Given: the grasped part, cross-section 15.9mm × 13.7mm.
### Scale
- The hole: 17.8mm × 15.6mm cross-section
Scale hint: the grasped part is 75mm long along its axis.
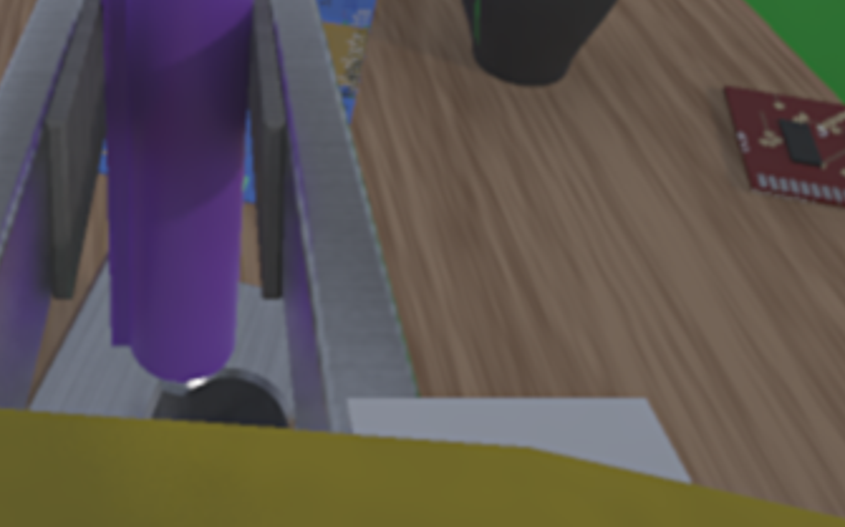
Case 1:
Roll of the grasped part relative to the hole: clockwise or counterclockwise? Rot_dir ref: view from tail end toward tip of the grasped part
Counterclockwise

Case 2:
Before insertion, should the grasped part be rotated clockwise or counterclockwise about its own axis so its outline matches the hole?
Clockwise

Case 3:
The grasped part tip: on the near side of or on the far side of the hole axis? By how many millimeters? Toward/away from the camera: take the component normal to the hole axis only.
Far side, 5 mm

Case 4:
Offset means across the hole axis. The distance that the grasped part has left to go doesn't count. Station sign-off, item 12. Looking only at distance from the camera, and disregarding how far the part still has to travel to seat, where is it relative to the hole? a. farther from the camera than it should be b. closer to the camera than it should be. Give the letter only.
a
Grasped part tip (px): (182, 340)
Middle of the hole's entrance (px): (228, 425)
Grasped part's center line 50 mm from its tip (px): (189, 12)
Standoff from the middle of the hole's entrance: 9 mm
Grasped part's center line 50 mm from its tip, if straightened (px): (185, 12)
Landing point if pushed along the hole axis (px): (182, 388)
